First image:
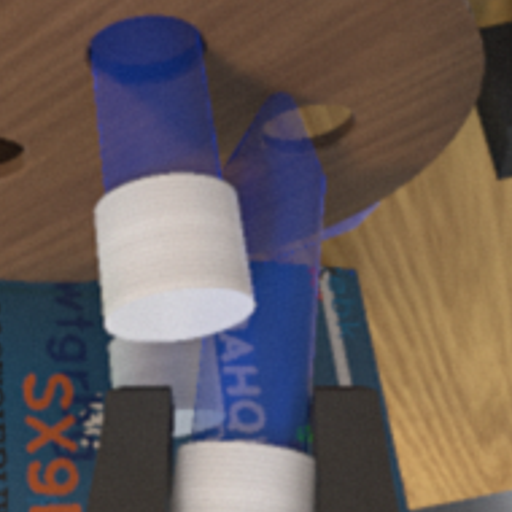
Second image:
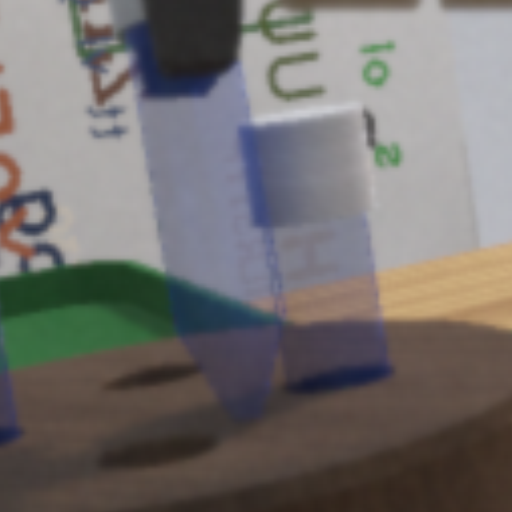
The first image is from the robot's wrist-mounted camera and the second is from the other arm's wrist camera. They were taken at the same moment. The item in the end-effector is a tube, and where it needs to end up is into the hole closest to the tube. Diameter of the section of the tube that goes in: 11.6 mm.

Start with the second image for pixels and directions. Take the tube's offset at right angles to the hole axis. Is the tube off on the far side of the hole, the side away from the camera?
Yes
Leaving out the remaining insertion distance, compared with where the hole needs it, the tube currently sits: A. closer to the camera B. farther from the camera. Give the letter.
B
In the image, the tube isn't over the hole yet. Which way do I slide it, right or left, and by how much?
Left, 10 mm
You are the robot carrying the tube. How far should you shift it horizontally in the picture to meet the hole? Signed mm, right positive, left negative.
-10 mm
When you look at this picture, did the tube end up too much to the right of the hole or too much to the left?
right
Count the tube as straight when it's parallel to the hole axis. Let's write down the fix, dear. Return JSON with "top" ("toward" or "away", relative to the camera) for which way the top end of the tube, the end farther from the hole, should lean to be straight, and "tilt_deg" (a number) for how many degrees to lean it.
{"top": "toward", "tilt_deg": 14}
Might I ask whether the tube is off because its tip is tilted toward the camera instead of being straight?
Yes
